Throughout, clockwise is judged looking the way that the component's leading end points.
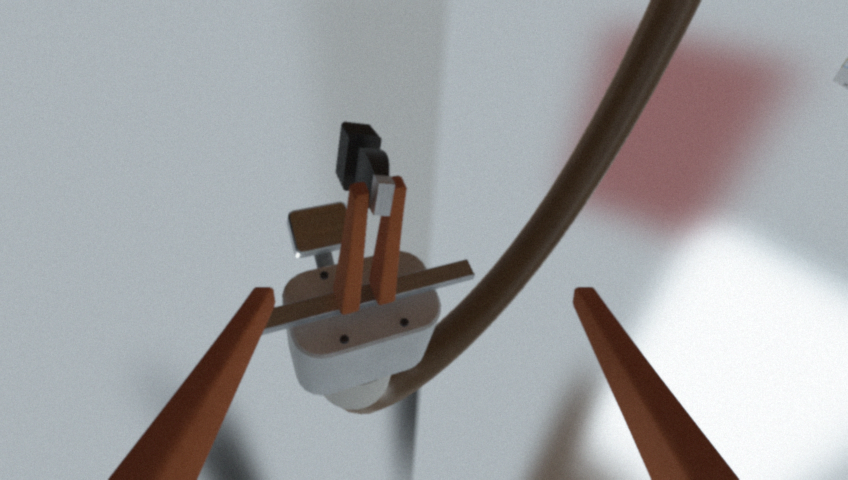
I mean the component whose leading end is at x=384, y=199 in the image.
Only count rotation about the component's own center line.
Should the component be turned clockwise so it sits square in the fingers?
Yes

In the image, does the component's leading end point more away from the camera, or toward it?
Toward

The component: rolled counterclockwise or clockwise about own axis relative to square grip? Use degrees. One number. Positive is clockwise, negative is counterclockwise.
-13
